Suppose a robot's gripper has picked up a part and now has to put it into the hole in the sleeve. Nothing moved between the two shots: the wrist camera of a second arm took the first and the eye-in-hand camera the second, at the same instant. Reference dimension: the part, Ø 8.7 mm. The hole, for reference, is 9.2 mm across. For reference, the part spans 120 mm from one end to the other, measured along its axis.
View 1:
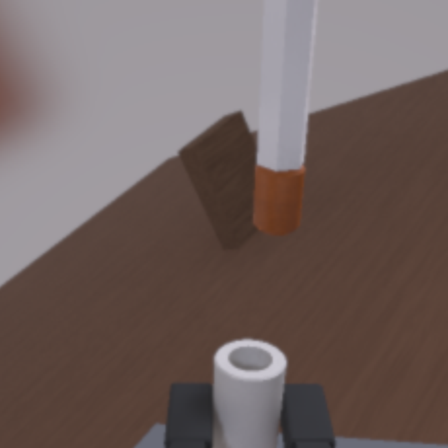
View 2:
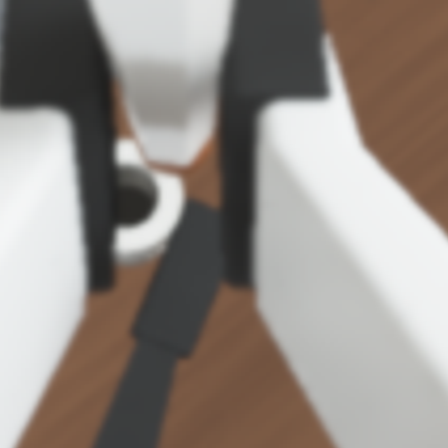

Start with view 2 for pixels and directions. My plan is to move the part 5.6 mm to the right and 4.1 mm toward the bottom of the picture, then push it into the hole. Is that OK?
No. That move goes the wrong way. Shift the part 5.6 mm to the left and 4.1 mm toward the bottom of the picture. Then slide it straight in.

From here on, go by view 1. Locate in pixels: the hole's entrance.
(250, 358)

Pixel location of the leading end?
(276, 227)

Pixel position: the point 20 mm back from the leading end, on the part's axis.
(283, 113)

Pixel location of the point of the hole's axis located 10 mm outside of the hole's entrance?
(253, 315)

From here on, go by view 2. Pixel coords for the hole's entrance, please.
(126, 195)

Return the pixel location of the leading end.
(172, 140)

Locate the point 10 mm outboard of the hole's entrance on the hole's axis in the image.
(125, 188)

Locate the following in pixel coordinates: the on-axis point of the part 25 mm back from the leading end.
(170, 113)

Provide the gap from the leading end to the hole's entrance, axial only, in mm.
25.3

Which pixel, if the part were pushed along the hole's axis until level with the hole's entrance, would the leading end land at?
(168, 165)

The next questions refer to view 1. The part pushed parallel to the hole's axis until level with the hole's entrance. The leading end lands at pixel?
(266, 343)

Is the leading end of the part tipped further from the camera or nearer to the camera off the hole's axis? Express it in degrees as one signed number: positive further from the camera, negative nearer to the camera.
+2.0

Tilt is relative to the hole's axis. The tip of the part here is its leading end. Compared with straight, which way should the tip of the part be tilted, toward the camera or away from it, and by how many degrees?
Toward the camera, 2.0°

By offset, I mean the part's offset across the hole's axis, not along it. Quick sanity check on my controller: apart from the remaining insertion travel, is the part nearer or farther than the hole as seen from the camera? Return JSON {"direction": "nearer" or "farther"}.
{"direction": "farther"}

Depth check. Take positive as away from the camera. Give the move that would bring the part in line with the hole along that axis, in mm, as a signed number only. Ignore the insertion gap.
-6.2
